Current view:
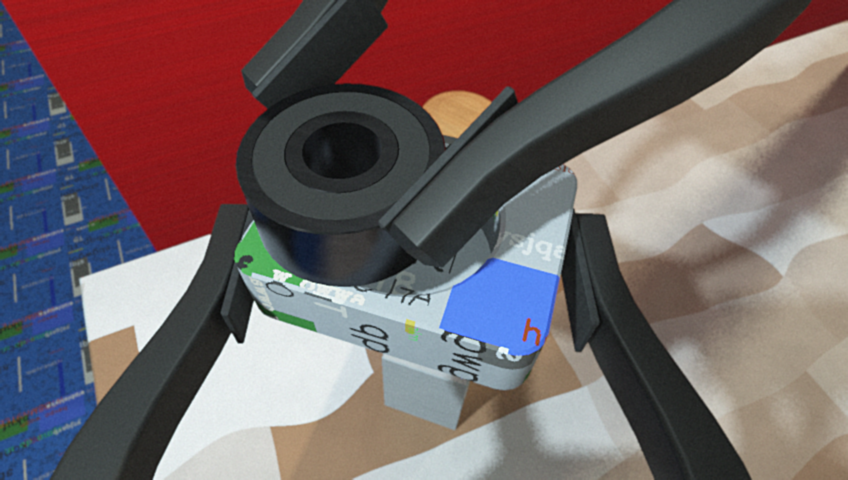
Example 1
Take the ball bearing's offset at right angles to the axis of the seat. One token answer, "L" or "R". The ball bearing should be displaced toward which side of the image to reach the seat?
R
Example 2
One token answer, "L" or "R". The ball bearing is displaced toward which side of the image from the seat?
L
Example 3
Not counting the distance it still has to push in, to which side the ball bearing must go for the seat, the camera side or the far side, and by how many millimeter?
To the camera side, 1.5 mm.
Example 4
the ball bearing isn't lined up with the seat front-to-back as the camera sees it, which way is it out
back, away from the camera
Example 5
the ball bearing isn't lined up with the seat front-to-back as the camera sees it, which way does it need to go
forward, toward the camera
